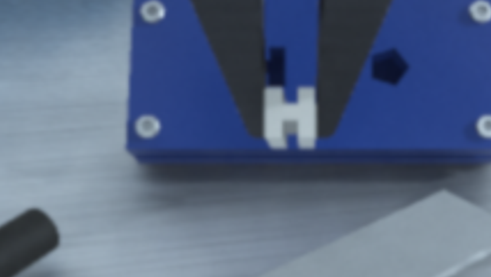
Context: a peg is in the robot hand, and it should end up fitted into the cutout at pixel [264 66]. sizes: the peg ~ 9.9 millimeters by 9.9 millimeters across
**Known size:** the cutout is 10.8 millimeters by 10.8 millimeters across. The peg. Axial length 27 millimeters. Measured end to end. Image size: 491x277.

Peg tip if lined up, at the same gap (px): (262, 49)
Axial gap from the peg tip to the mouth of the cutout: 12.5 mm
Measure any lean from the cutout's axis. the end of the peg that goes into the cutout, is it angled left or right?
right
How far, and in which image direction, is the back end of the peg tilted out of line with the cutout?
1.9° to the left
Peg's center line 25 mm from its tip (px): (290, 113)
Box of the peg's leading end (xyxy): [272, 105, 314, 148]
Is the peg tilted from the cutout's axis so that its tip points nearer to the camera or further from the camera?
Further
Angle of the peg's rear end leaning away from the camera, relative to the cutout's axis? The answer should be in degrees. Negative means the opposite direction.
-8.4
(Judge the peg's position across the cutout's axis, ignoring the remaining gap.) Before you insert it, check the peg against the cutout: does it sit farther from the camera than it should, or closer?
Closer
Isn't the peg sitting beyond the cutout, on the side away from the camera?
No
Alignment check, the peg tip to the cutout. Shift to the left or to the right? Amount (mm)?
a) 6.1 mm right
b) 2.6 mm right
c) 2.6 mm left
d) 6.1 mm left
d
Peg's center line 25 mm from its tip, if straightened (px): (293, 95)
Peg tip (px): (293, 126)
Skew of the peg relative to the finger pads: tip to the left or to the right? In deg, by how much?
Right, 1.4°
